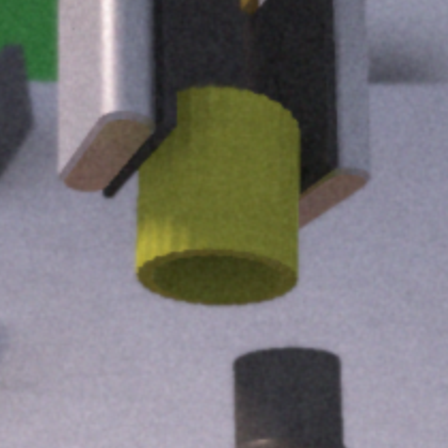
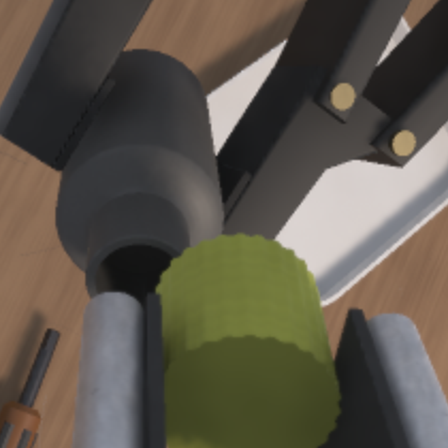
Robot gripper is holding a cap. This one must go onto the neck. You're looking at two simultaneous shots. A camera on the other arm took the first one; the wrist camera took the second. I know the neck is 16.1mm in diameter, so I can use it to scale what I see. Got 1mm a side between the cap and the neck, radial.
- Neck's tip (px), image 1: (286, 360)
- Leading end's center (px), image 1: (217, 280)
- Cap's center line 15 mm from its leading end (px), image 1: (218, 177)
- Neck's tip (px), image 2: (139, 282)
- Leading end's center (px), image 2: (235, 303)
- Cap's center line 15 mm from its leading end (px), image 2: (241, 373)
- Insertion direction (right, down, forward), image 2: [0.01, -0.60, 0.80]
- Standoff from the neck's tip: 9 mm
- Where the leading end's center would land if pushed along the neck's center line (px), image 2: (230, 267)
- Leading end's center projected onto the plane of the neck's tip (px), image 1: (218, 344)
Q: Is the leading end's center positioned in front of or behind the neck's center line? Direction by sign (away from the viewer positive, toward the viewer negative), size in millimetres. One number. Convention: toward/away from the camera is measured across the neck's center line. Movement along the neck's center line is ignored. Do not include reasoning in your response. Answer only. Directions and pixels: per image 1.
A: -10
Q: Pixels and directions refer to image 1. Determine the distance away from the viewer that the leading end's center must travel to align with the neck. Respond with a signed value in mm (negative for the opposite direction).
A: 10
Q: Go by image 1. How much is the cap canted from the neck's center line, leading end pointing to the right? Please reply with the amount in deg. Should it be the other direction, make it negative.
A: -2
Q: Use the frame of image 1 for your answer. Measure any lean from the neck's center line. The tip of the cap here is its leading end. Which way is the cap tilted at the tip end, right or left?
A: Left
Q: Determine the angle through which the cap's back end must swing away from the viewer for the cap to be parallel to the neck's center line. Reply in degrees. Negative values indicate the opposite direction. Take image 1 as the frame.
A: -1
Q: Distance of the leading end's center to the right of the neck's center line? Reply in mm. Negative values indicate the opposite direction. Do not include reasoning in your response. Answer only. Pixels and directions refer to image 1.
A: -10
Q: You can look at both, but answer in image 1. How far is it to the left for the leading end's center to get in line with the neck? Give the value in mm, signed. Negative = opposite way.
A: -10
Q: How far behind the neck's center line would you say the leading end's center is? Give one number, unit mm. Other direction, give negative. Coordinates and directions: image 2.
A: -1
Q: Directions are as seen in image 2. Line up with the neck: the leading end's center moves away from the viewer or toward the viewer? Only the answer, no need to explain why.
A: Away
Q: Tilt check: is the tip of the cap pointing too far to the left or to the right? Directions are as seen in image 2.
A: right
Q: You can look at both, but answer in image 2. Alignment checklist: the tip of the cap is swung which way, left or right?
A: right
